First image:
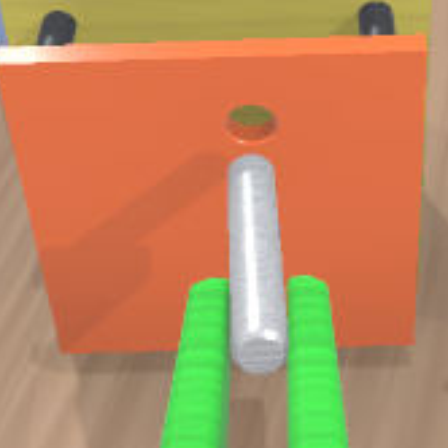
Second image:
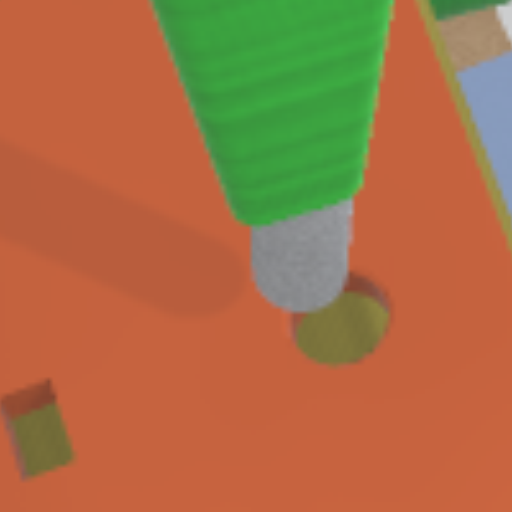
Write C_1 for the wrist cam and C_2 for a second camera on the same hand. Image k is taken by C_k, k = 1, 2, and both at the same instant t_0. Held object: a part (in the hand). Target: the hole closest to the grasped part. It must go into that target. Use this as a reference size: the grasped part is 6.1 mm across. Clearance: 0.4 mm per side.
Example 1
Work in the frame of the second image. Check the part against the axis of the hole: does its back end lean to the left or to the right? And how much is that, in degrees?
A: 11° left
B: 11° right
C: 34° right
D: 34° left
B
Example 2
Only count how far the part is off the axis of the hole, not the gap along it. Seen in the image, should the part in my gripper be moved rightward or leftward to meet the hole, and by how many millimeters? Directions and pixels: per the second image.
Rightward, 1.5 mm
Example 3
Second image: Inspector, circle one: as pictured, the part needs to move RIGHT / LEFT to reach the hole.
Right
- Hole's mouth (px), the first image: (251, 125)
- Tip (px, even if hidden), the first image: (250, 171)
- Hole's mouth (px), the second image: (337, 315)
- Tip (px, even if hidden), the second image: (299, 272)
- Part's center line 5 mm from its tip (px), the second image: (301, 232)
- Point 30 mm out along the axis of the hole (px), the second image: (250, 48)
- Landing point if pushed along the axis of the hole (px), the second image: (316, 323)
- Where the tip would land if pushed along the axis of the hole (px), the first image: (251, 133)
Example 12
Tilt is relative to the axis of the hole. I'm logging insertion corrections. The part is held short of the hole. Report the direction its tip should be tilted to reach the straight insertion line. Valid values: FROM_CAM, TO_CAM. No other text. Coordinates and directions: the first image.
TO_CAM
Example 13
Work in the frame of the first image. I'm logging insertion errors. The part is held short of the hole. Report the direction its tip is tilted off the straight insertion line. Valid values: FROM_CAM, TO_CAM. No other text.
FROM_CAM
